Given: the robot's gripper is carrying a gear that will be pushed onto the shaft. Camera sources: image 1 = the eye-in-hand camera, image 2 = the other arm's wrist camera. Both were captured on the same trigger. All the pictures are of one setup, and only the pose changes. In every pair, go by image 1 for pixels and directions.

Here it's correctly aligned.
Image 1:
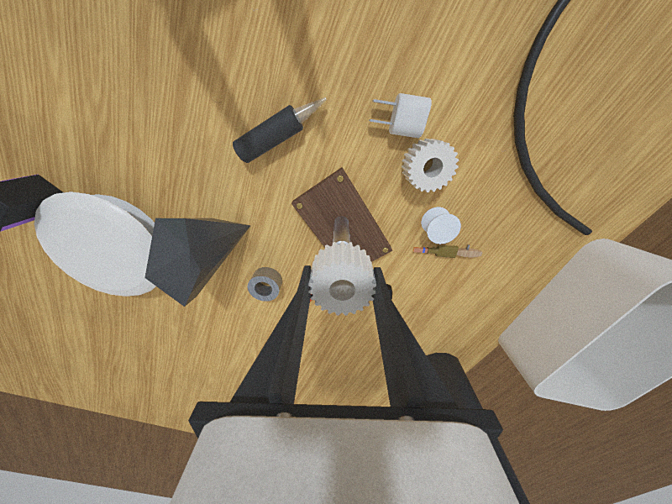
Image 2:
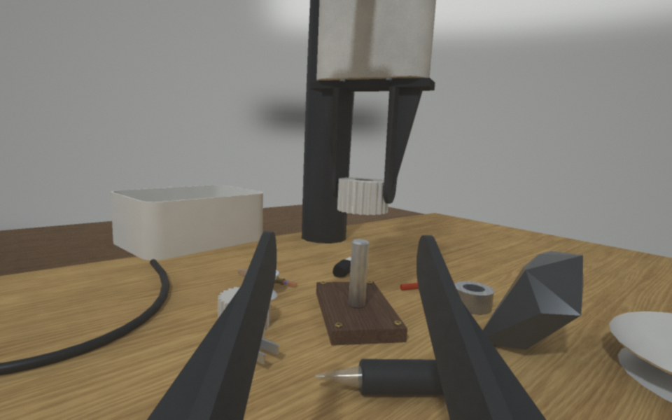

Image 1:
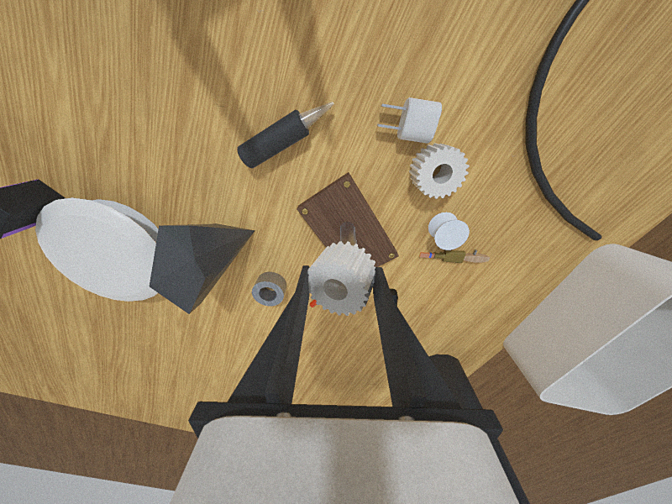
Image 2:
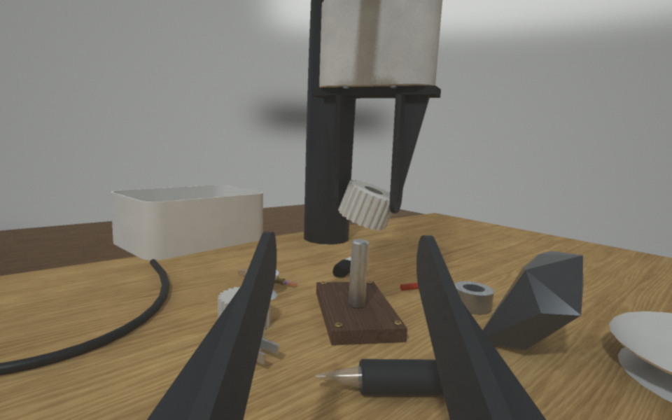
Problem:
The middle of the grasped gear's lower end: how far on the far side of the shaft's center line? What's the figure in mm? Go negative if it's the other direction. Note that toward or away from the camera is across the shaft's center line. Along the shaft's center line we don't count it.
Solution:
-5

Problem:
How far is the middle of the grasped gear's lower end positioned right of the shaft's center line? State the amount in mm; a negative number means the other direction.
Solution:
-1

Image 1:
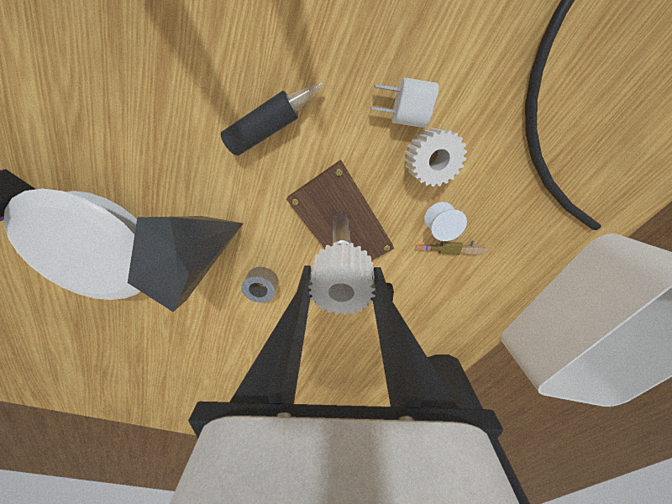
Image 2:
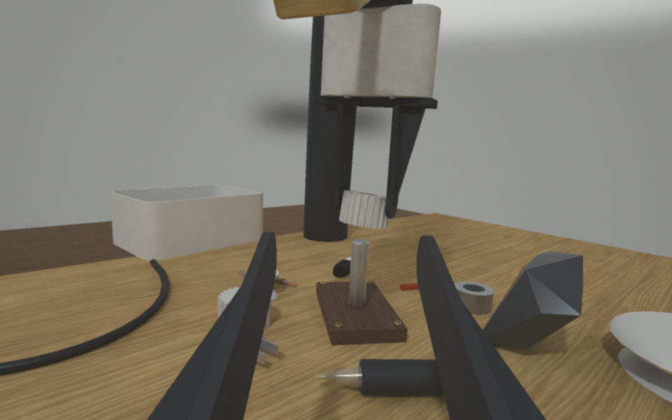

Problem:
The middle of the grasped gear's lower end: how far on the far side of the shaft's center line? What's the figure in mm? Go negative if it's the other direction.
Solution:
5

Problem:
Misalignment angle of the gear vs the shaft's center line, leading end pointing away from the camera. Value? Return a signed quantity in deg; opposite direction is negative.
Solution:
-5
